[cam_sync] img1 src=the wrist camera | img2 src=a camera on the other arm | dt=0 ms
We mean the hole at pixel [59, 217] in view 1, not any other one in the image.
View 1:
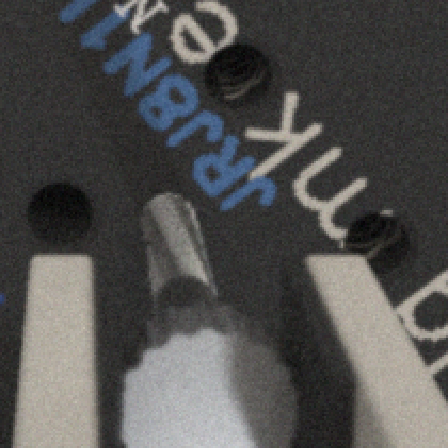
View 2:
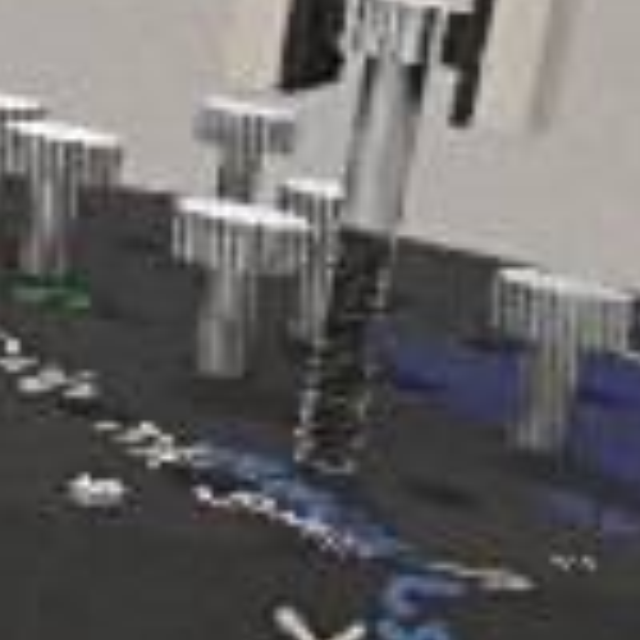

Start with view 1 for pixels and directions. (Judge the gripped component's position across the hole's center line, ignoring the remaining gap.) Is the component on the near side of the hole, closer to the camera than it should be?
No

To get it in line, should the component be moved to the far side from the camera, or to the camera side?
To the camera side, 1.0 mm.

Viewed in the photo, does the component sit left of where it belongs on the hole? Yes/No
No
